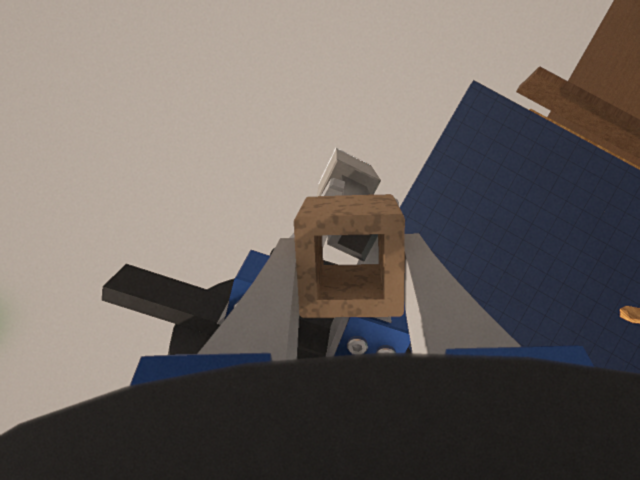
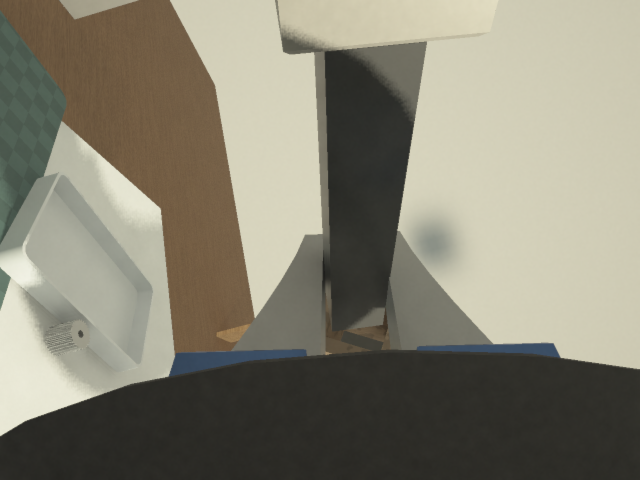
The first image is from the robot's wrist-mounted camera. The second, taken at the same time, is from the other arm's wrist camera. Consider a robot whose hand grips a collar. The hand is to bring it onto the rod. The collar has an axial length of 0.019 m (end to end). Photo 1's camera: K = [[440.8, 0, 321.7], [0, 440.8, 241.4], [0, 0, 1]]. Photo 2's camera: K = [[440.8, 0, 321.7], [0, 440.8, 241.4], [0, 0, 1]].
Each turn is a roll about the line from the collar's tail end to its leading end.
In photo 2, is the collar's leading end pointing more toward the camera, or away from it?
toward
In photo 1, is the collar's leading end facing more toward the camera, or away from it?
away
